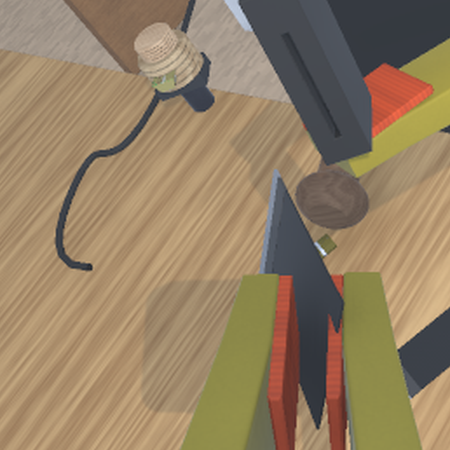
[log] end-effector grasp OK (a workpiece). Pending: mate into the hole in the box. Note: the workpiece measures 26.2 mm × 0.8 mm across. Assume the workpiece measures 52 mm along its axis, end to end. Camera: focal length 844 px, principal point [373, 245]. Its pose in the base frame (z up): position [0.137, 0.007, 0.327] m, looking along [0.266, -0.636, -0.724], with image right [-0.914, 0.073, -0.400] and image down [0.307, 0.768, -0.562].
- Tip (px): [267, 224]

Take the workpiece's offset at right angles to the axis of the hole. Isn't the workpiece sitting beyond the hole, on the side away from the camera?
Yes

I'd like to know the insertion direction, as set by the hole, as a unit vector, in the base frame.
[0.00, -0.99, -0.15]
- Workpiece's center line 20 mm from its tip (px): [288, 271]

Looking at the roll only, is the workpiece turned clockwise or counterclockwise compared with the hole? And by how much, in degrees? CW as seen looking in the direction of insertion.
35° clockwise

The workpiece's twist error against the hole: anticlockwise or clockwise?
The twist error is clockwise.

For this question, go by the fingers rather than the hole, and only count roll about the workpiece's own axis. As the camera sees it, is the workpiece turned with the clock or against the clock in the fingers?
with
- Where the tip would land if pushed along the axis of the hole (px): [272, 183]
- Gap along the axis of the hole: 14 mm

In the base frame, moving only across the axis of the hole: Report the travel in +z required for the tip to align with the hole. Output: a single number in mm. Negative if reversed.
18
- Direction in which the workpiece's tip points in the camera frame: [-0.30, -0.49, 0.82]

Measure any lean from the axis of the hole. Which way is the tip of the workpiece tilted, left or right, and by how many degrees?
Left, 15 degrees
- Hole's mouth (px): [312, 88]

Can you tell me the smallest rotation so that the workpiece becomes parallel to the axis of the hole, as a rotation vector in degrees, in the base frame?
[-3, 3, -20]

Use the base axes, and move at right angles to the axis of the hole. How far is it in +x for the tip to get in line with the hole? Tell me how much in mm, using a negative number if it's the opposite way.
-20
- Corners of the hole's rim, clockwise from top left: [280, 35], [288, 32], [341, 136], [334, 139]

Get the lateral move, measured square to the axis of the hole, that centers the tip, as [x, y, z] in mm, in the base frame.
[-19.7, -2.9, 18.5]

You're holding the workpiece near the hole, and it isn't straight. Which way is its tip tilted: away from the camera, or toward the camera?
away

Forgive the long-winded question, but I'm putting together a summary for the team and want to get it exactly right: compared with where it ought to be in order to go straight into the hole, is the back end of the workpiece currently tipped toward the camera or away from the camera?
Toward
